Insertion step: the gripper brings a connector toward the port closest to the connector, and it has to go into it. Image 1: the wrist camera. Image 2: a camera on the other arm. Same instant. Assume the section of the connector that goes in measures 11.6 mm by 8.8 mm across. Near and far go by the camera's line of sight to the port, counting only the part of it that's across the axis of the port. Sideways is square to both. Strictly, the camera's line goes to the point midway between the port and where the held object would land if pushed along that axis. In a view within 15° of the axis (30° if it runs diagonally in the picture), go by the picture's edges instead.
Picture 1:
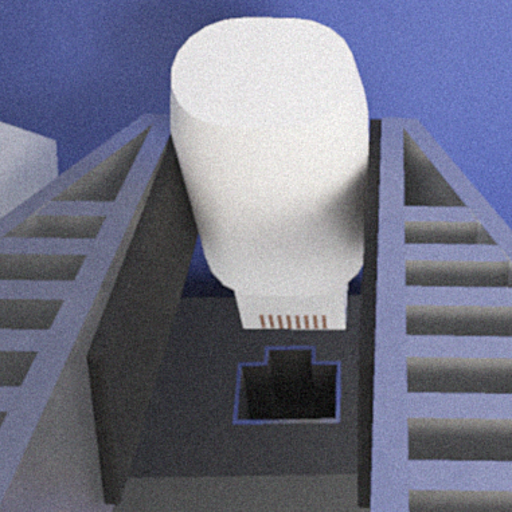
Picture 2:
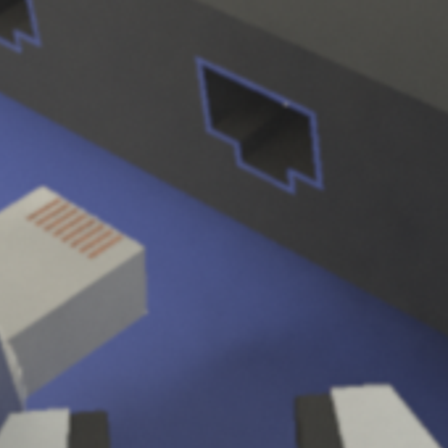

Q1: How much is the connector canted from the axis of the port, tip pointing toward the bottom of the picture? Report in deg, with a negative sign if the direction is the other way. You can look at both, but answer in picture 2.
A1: +4

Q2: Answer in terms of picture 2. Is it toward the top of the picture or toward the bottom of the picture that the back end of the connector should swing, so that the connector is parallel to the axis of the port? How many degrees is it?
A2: 4 deg down

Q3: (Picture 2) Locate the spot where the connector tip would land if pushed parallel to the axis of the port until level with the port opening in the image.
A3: (245, 130)

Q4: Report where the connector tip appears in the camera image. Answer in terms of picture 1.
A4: (296, 302)

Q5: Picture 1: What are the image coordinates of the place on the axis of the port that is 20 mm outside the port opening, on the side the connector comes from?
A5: (278, 306)

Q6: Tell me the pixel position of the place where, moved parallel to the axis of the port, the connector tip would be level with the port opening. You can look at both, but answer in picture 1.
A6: (303, 378)

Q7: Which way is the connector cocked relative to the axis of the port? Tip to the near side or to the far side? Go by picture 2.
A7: Far side

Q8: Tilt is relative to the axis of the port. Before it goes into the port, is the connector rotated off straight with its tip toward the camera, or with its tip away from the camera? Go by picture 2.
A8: It's rotated with its tip away from the camera.

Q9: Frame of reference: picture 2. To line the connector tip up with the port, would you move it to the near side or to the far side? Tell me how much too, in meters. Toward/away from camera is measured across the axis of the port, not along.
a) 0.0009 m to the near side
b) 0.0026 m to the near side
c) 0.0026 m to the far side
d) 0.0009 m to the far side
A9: b

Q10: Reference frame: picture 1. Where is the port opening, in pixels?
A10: (288, 392)

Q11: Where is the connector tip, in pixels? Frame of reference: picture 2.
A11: (96, 247)

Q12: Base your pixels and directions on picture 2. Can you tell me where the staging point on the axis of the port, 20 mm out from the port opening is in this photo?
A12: (89, 255)

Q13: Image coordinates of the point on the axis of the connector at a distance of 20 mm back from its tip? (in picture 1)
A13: (284, 217)

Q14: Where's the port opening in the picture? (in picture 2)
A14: (259, 122)

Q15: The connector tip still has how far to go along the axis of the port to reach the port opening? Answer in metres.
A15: 0.0179 m

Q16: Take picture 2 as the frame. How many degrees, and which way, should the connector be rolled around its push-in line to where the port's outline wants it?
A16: 2° counterclockwise.

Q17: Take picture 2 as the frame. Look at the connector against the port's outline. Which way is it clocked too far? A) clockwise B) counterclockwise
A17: A

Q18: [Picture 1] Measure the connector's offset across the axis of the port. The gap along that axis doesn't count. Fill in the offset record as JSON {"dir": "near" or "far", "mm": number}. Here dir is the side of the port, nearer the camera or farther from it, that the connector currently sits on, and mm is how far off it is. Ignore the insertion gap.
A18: {"dir": "far", "mm": 1.6}

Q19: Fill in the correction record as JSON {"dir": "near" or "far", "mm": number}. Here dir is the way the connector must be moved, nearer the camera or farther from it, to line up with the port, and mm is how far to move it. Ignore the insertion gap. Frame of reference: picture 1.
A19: {"dir": "near", "mm": 1.6}
